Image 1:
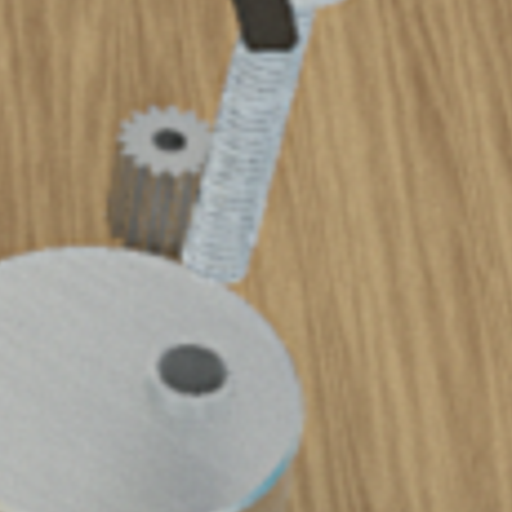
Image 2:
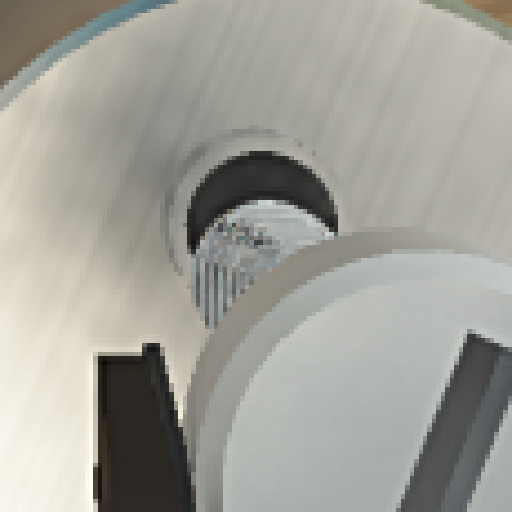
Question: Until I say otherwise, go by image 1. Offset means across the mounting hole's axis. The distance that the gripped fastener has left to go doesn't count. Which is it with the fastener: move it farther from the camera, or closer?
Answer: Move it closer to the camera, 3.4 mm.
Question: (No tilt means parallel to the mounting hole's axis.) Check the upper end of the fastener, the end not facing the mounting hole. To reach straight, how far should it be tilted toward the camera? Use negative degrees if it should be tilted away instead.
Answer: 3°
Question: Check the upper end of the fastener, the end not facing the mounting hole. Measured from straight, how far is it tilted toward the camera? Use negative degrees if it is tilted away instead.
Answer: -3°
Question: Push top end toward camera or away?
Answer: toward
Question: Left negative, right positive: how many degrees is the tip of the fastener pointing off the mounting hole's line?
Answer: -3°
